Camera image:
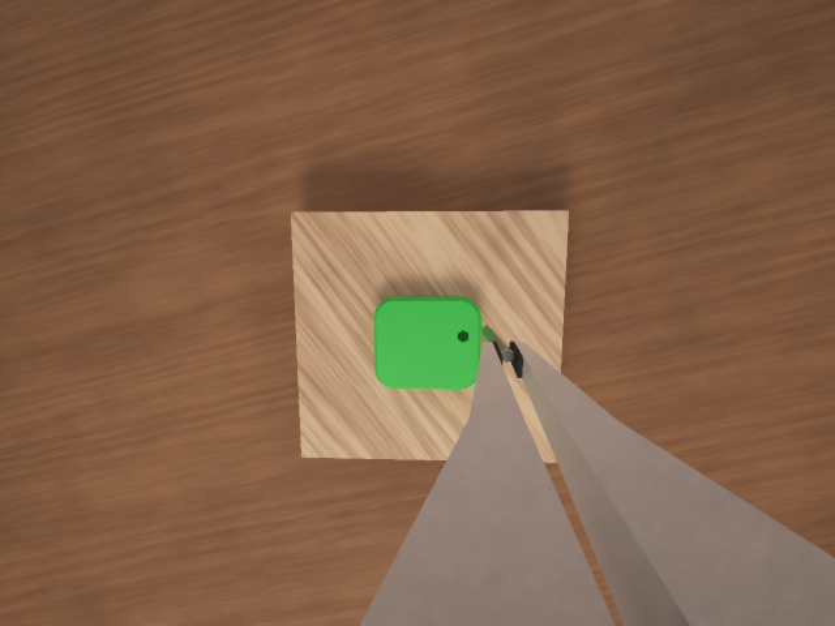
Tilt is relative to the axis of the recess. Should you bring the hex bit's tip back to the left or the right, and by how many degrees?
The right, 2°

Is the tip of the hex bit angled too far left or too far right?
Too far left

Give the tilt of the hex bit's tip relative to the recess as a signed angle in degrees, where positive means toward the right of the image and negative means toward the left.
-2°

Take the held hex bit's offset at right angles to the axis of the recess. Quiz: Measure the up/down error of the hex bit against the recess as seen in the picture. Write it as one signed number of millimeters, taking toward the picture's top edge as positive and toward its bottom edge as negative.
+5.5 mm

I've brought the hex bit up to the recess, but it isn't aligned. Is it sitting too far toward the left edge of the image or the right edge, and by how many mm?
The right edge, 9.5 mm

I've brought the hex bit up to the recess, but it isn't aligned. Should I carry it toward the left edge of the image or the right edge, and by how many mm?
The left edge, 9.5 mm

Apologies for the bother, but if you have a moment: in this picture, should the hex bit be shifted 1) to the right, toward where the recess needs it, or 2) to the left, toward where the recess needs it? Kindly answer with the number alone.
2
